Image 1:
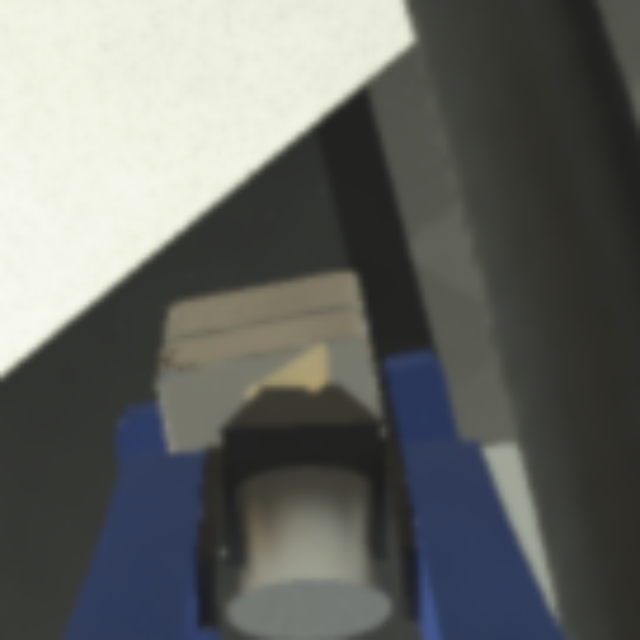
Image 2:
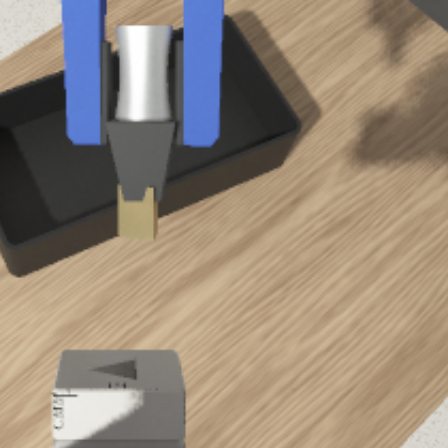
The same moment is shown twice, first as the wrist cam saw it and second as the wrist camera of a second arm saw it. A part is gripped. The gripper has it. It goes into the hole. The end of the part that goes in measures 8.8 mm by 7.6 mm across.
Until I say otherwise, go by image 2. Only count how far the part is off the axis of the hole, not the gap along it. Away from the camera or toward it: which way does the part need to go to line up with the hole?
toward
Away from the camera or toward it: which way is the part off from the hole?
away
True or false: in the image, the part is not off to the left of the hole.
True
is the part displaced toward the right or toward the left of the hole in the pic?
toward the right
